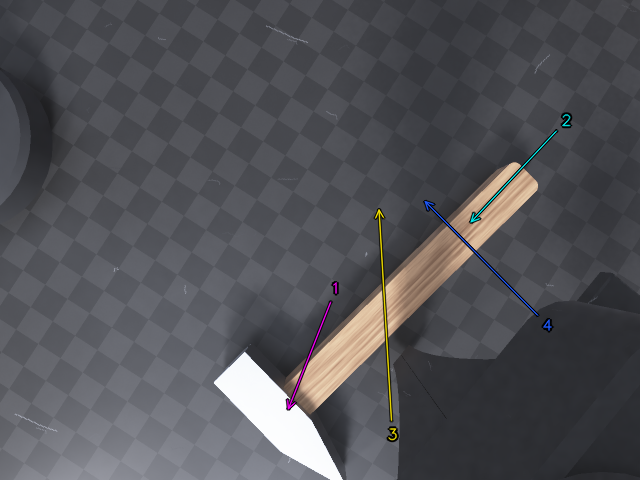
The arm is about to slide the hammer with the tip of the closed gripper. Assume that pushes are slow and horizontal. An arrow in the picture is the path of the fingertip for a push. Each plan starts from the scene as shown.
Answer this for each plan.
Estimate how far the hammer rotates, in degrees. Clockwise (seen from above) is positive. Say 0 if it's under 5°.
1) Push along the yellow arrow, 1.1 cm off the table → -29
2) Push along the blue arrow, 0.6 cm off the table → -19
